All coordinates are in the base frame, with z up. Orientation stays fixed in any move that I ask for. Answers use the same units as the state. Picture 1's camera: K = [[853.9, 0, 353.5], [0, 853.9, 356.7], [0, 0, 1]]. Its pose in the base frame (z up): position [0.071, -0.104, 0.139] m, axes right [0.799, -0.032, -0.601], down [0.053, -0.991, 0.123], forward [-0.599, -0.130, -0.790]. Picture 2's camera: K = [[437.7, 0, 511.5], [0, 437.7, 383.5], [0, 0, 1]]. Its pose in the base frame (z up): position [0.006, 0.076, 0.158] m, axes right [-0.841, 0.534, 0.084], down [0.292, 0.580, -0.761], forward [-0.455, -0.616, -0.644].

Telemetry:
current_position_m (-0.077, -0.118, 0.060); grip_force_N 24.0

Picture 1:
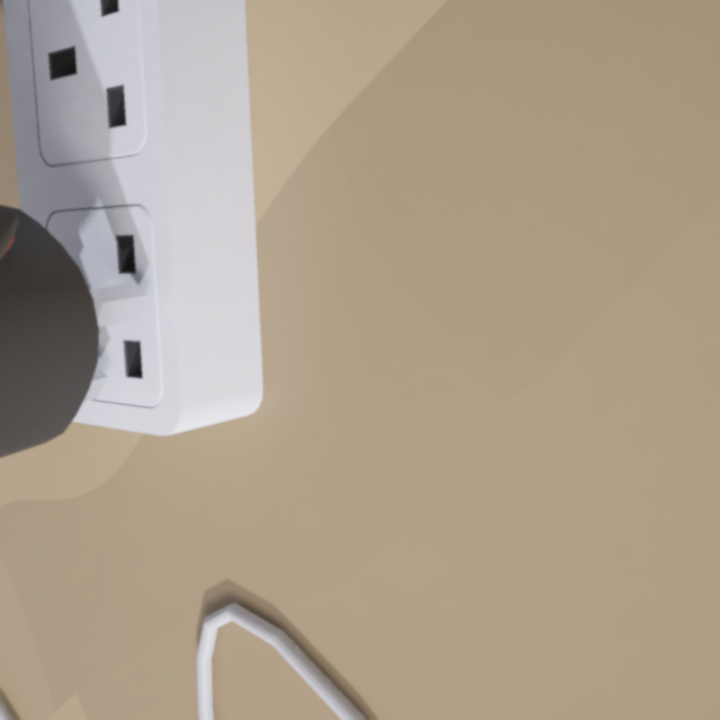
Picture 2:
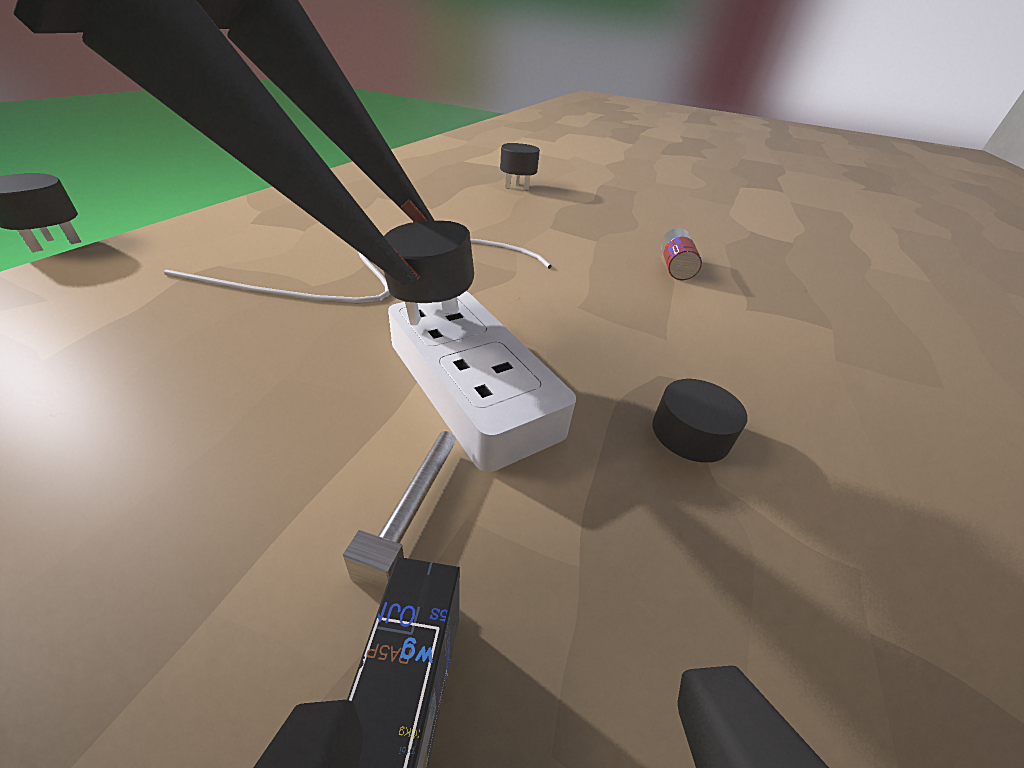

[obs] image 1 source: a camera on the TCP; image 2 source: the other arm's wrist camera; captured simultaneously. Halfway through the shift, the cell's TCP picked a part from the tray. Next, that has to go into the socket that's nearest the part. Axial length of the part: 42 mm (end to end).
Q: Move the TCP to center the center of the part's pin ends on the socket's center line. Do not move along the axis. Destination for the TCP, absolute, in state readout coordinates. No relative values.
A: (-0.079, -0.117, 0.060)

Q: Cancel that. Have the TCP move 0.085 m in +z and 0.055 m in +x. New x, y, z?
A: (-0.022, -0.118, 0.145)
